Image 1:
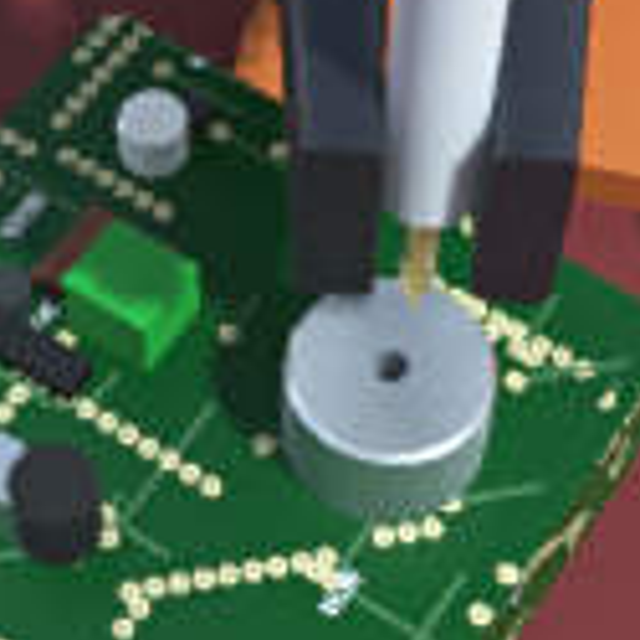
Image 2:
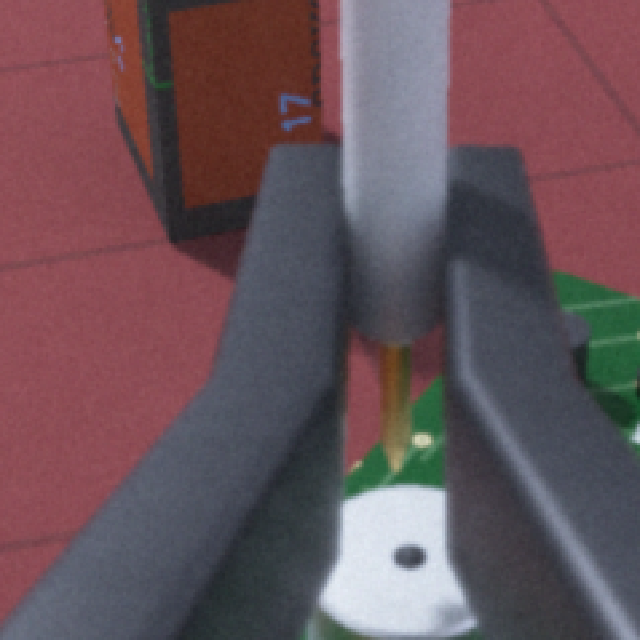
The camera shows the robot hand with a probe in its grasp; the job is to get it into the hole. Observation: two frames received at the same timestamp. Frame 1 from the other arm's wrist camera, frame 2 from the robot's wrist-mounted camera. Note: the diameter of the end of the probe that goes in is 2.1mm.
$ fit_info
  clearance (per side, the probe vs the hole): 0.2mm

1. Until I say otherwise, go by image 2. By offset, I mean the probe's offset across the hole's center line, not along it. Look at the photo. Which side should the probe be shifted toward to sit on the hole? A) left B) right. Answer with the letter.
B
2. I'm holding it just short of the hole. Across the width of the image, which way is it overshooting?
To the left.
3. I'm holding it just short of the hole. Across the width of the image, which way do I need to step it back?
To the right.
